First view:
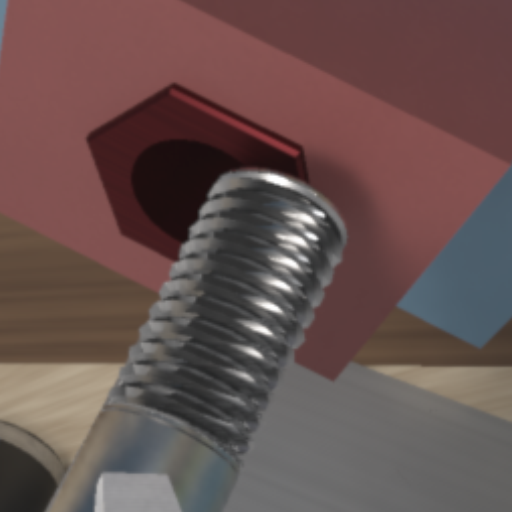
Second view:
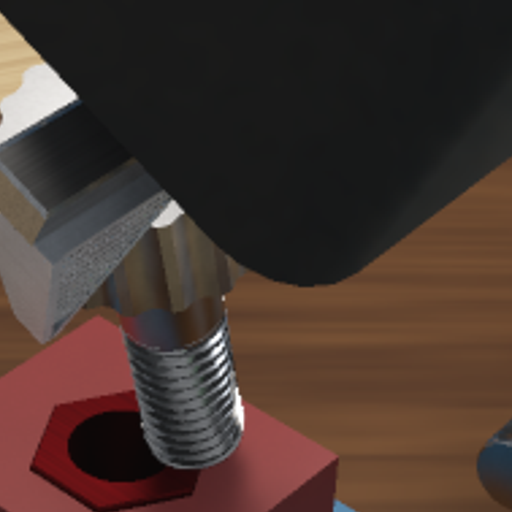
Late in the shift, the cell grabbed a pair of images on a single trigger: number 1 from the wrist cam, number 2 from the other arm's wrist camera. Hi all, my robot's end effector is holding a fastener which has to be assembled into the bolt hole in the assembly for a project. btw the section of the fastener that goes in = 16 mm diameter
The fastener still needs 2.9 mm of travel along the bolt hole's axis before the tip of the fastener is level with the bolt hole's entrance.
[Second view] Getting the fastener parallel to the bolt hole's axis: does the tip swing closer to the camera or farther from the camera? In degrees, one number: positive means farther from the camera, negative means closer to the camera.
-11
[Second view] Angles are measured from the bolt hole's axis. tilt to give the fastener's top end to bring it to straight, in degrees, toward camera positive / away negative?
-11°
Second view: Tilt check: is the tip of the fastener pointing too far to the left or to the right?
right
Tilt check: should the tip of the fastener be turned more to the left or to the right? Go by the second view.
left
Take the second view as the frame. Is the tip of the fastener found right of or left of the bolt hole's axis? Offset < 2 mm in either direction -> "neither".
Right
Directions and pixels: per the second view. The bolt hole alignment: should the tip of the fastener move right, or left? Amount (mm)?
Left, 12 mm
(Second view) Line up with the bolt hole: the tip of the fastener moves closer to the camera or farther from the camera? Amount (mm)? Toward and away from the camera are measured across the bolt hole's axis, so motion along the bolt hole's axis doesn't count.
0 mm
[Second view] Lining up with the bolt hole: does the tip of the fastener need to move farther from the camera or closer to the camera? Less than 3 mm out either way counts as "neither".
neither
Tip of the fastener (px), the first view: (282, 210)
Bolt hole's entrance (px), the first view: (200, 199)
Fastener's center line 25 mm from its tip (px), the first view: (185, 411)
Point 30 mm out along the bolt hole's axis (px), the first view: (89, 399)
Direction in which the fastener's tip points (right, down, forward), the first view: [0.44, -0.87, 0.23]
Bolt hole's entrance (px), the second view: (121, 445)
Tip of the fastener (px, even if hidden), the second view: (195, 433)
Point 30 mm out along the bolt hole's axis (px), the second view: (120, 292)
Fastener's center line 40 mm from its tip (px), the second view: (161, 257)
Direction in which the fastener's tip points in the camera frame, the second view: [0.12, 0.54, 0.83]
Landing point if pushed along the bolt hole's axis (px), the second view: (195, 447)
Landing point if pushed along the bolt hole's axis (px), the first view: (291, 192)
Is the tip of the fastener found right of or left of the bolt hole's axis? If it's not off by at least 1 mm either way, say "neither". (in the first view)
Right
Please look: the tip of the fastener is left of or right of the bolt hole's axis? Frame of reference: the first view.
Right
